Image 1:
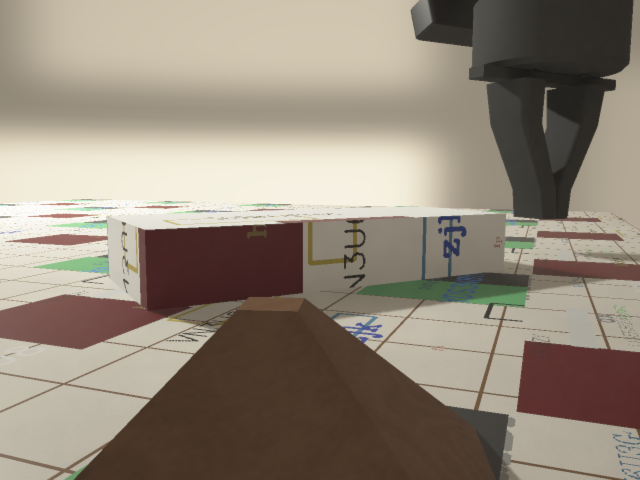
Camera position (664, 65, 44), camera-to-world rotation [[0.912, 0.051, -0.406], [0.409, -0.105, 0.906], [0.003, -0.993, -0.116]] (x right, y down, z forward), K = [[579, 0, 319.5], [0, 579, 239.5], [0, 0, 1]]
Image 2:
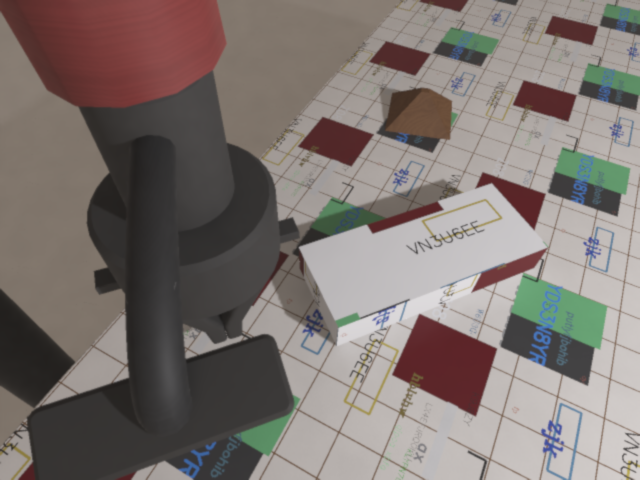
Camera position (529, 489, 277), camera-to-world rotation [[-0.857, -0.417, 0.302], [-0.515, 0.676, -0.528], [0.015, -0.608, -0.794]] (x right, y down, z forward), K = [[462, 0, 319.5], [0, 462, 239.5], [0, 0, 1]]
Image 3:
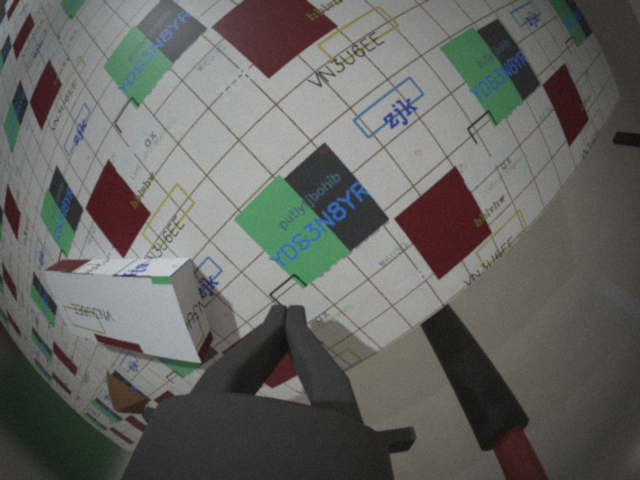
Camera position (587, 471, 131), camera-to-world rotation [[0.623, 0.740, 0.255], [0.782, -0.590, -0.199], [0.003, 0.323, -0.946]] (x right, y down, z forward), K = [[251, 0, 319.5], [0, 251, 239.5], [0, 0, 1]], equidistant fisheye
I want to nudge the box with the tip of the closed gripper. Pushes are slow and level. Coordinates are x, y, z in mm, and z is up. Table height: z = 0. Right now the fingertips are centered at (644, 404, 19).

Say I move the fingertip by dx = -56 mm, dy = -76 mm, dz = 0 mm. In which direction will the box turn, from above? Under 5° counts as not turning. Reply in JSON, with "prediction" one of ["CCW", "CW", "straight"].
{"prediction": "straight"}

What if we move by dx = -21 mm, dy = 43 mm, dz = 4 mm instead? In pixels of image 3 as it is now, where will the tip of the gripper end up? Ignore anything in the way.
(328, 253)

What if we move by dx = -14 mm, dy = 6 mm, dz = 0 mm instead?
(279, 299)

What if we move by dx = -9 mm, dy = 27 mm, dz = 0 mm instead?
(316, 285)

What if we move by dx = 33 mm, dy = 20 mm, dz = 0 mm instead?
(351, 338)

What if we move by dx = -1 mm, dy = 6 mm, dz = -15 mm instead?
(297, 299)
